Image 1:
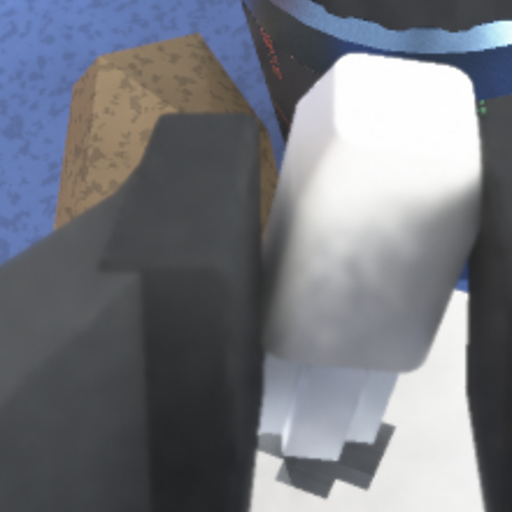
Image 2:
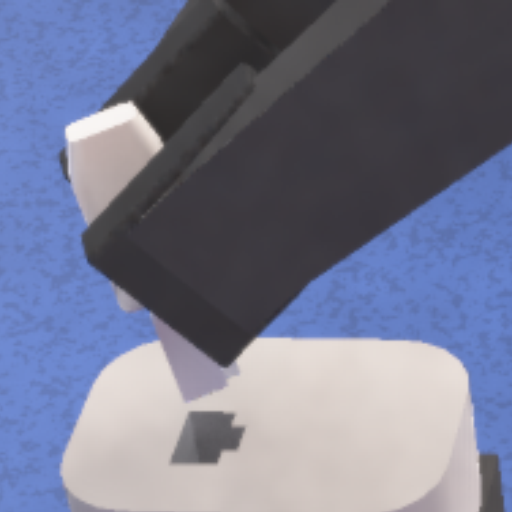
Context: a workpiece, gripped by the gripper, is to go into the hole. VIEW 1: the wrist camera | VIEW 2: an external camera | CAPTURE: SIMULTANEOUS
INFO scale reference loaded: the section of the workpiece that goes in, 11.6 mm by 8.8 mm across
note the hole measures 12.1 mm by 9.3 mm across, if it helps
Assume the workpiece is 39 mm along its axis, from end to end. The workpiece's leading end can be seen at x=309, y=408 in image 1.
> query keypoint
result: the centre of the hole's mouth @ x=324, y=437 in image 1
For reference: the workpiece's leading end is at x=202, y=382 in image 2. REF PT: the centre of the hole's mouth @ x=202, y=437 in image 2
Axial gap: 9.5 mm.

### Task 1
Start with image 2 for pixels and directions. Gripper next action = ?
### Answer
Swing the workpiece's rear end 10° right and 17° to the near side, pivoting on its tip. Roll it 24° clockwise, as seen from its rear end. Move the workpiece 1.5 mm left. Then push it straight in.
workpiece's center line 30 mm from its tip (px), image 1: x=379, y=188
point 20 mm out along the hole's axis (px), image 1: x=299, y=338
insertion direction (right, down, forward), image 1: [0.10, 0.57, 0.82]
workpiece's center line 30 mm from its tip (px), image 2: x=125, y=185
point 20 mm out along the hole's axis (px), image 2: x=179, y=322
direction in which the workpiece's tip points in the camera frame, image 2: [0.32, 0.82, 0.47]
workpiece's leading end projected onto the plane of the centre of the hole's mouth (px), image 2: x=213, y=436
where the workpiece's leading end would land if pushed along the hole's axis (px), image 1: x=321, y=452

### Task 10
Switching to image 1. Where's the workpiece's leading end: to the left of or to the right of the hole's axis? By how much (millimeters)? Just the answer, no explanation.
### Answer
left, 0.7 mm

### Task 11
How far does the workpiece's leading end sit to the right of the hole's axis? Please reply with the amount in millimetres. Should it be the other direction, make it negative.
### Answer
-0.7

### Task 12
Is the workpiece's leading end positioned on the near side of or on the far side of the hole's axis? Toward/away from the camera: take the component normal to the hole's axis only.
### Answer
near side

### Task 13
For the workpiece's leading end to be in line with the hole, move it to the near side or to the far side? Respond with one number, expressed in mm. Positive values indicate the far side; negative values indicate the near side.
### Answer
+1.4
